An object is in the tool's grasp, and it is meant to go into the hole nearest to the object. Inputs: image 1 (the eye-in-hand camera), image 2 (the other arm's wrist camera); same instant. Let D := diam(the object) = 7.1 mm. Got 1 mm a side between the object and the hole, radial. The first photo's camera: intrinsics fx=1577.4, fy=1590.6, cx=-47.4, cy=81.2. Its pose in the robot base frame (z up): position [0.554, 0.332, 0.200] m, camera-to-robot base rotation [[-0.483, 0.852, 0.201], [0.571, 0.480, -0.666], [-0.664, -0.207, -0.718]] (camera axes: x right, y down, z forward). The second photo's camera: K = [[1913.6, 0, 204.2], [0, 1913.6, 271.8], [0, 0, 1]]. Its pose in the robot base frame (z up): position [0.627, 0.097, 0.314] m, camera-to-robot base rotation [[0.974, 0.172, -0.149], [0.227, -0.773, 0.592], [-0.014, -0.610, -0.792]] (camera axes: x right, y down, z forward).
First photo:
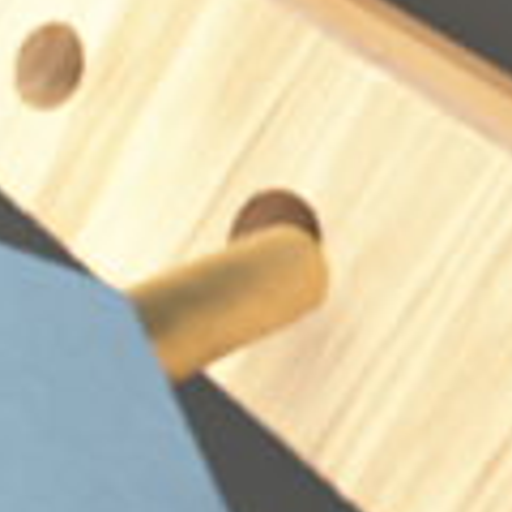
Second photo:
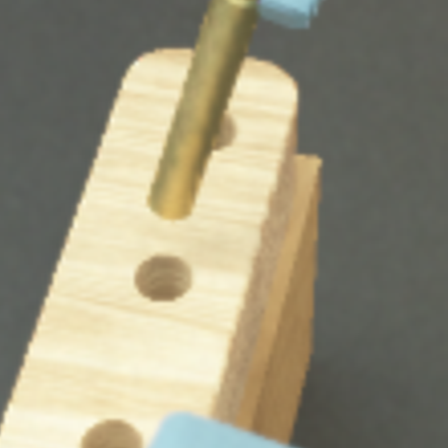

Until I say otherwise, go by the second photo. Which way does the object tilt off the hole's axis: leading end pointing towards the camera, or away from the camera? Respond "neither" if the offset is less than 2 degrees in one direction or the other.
towards
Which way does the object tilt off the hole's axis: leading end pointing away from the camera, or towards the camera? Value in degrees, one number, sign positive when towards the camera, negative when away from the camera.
10
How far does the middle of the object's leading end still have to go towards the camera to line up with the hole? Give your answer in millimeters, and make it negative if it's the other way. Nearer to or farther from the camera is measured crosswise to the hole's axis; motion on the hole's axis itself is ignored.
7.1
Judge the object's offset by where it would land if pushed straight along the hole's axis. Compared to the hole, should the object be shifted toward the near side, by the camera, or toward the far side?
Toward the near side, 7.1 mm.
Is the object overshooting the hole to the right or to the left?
right
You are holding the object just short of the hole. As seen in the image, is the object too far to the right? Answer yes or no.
Yes
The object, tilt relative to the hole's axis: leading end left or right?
left
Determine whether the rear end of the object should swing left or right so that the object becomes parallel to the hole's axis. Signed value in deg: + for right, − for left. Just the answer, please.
-16
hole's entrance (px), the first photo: [273, 241]
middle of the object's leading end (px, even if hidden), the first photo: [291, 270]
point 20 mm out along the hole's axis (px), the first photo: [133, 205]
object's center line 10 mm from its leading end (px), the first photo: [229, 298]
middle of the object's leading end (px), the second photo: [168, 208]
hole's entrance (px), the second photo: [163, 278]
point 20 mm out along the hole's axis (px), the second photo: [159, 192]
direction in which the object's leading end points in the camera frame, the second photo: [-0.26, 0.72, 0.65]
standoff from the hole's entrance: 7.9 mm
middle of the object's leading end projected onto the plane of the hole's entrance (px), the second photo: [169, 241]
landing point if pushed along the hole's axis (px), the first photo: [341, 282]
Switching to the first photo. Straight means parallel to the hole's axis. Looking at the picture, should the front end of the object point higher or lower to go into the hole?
lower
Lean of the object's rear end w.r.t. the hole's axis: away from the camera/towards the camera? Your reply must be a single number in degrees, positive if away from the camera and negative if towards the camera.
-8
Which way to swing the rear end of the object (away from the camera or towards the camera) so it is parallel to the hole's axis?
away
